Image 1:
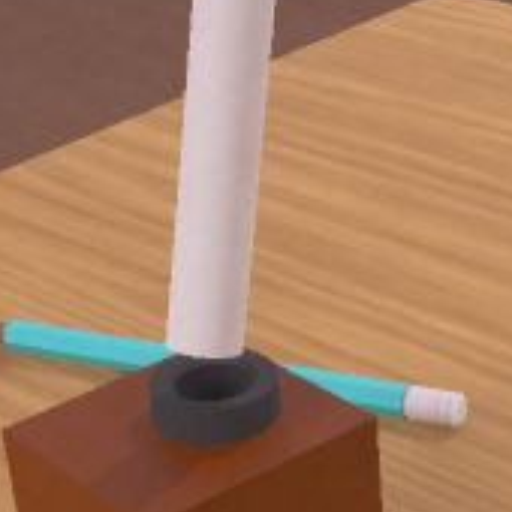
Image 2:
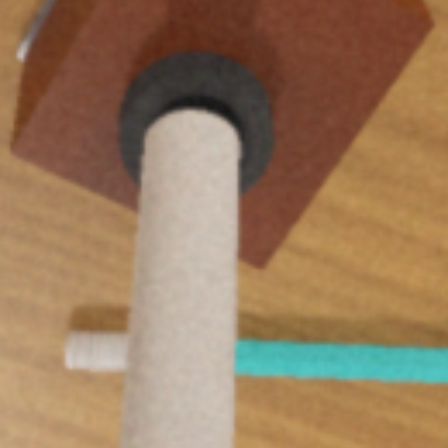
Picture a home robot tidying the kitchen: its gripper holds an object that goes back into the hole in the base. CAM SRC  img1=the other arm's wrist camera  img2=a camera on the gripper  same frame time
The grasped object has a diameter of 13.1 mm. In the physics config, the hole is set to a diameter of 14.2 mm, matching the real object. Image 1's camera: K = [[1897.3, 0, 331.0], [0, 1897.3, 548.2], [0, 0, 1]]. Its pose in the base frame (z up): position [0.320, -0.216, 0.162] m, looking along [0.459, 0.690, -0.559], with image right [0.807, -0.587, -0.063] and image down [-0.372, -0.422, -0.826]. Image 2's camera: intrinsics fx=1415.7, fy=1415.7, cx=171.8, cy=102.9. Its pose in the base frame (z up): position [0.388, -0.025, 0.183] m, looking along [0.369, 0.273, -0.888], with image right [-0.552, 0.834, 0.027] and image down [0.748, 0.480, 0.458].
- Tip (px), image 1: [204, 347]
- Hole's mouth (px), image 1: [213, 378]
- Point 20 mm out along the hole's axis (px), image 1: [201, 273]
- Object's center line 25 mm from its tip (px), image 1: [217, 201]
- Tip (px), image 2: [191, 144]
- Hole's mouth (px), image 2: [196, 141]
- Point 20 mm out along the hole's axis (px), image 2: [203, 214]
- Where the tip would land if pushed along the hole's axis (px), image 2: [189, 116]
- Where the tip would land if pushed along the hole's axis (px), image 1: [209, 390]

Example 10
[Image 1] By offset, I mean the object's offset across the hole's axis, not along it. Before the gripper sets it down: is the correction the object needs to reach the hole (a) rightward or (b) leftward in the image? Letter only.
a

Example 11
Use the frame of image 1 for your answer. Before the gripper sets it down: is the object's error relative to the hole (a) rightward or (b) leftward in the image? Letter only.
b

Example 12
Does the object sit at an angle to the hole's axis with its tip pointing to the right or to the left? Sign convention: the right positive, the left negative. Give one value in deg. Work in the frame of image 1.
-11

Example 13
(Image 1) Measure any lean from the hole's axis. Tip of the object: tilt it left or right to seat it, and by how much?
Right by 11°

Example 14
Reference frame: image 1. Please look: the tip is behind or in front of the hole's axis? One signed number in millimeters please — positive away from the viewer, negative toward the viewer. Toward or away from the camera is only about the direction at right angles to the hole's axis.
-4.1

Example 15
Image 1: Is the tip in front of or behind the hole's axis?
In front

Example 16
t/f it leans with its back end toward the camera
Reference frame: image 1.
false

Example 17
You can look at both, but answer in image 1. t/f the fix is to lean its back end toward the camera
true

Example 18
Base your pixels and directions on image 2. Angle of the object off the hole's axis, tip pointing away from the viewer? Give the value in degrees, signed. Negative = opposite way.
-16

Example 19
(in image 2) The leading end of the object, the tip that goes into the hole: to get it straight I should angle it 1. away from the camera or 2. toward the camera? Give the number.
1
